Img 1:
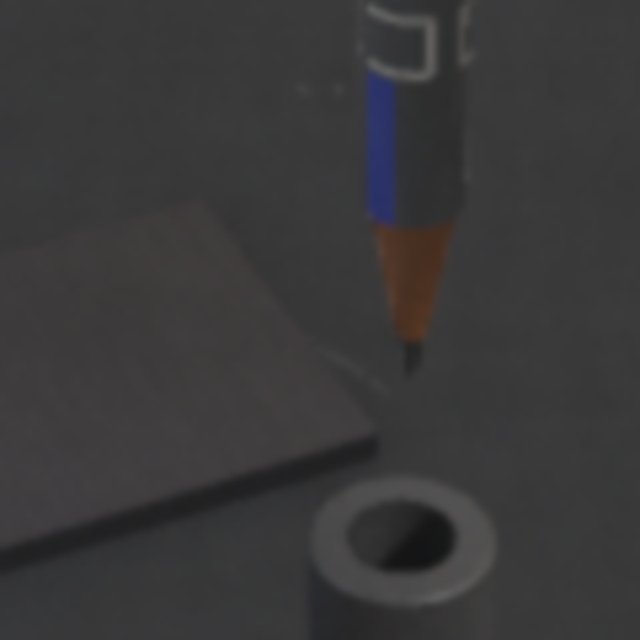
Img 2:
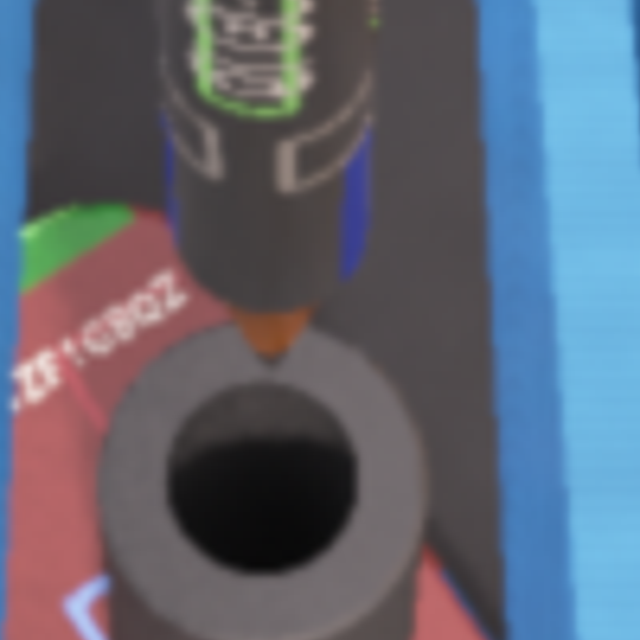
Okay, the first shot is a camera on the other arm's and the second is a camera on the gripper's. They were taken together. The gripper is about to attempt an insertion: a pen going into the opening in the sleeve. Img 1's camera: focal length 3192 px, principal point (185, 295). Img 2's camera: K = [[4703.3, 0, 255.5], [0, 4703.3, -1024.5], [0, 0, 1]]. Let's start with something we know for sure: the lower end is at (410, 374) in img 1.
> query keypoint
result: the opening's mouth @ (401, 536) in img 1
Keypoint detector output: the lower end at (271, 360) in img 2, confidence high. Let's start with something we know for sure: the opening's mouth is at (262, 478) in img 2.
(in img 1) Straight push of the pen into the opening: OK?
Yes. It's lined up and straight, so slide it straight in.
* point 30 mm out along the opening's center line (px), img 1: (407, 277)
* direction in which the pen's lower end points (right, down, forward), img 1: [0.03, 0.78, 0.62]
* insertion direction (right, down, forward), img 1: [0.03, 0.79, 0.62]
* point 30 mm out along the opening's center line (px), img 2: (263, 277)
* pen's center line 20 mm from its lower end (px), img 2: (269, 212)
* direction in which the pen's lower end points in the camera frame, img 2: [0.01, 0.57, 0.82]
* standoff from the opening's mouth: 19.1 mm
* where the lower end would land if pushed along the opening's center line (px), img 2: (270, 482)
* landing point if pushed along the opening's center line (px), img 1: (406, 535)
